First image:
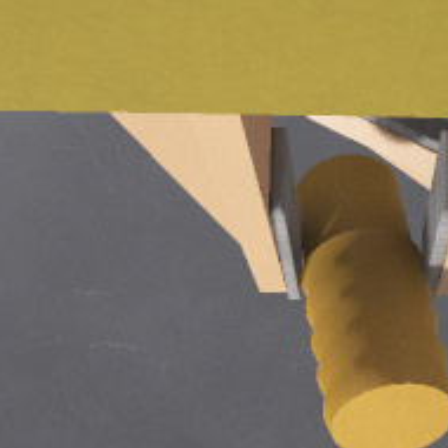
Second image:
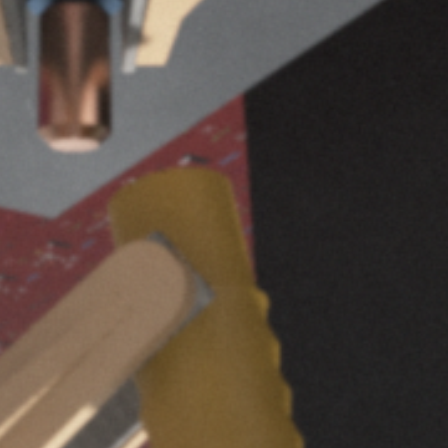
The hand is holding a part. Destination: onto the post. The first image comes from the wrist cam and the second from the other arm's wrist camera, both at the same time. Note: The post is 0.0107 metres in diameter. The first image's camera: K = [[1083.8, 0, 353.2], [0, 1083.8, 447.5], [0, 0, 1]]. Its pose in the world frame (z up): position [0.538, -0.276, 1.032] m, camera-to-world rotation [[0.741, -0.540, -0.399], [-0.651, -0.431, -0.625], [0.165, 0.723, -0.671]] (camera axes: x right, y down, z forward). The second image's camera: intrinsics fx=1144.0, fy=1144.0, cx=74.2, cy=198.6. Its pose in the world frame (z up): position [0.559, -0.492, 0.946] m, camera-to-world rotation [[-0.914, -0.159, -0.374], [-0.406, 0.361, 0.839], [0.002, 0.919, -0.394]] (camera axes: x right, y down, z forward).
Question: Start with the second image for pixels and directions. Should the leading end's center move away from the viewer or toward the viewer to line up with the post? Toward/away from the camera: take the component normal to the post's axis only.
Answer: Away
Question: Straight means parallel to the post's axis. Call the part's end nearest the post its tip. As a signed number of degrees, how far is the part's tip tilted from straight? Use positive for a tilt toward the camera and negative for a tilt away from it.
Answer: -14°
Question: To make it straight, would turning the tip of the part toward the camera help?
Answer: Yes
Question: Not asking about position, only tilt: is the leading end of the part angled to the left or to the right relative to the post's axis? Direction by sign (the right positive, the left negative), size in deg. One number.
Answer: -10
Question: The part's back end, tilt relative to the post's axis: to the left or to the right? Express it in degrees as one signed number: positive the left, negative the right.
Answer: -10
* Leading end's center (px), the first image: [346, 194]
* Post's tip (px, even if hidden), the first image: [340, 83]
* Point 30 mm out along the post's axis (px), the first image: [335, 176]
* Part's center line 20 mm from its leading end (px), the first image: [365, 286]
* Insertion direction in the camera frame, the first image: [0.02, -0.67, 0.74]
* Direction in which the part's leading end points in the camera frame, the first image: [-0.15, -0.83, 0.54]
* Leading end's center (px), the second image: [168, 196]
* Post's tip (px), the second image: [74, 145]
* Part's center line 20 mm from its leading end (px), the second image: [198, 334]
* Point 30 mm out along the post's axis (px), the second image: [74, 355]
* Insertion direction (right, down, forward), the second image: [0.00, -0.98, 0.20]
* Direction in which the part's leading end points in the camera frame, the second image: [-0.16, -0.88, 0.44]
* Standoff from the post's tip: 9.0 mm
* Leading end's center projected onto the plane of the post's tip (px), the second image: [167, 132]
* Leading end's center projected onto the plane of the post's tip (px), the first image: [347, 167]
